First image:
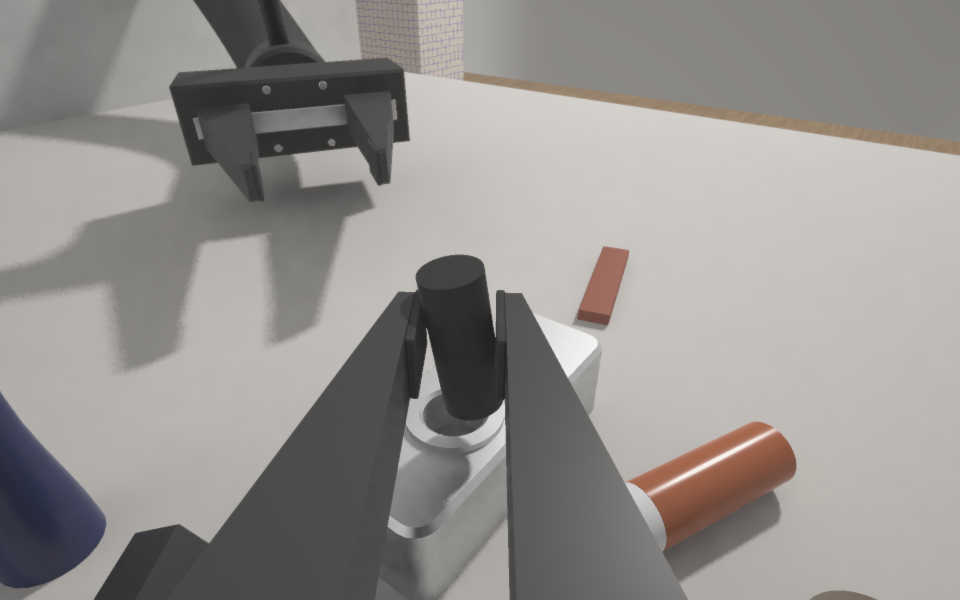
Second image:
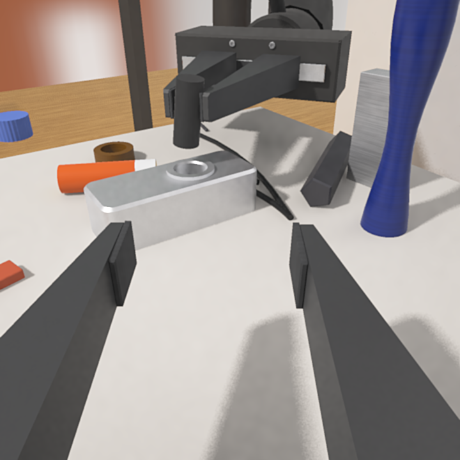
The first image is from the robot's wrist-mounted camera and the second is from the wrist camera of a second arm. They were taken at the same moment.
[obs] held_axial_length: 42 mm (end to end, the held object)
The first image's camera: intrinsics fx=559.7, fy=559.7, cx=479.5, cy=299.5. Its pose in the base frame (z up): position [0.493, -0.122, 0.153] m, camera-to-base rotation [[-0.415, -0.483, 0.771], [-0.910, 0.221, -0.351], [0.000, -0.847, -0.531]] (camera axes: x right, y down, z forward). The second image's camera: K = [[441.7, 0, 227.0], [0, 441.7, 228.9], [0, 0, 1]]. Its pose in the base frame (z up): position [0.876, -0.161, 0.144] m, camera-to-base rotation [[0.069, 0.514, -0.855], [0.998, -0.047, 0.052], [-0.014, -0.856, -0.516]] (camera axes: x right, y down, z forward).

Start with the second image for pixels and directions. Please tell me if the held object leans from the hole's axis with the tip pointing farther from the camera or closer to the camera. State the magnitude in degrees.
Farther, 4°
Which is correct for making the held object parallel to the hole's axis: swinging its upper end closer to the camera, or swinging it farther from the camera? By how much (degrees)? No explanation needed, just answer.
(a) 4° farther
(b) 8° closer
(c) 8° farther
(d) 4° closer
a
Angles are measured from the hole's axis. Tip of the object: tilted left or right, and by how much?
Left by 7°
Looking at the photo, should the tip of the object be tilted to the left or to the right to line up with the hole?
To the right.
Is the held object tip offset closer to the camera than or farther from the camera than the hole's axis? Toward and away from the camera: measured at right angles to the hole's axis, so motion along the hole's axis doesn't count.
Farther
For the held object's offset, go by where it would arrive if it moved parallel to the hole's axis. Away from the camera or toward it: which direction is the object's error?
Away from the camera.
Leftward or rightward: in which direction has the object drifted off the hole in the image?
Leftward
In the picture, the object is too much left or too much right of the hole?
Too much left
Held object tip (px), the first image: [474, 398]
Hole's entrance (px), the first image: [454, 410]
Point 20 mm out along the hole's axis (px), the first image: [452, 358]
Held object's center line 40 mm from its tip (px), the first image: [450, 277]
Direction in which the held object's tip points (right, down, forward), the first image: [0.14, 0.84, 0.52]
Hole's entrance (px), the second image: [190, 167]
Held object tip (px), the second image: [186, 143]
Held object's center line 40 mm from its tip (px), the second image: [190, 80]
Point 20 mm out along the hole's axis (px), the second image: [188, 137]
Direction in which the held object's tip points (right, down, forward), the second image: [-0.11, 0.82, 0.55]
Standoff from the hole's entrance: 12.3 mm
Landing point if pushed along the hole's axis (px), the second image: [187, 161]
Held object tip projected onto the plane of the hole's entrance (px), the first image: [474, 430]
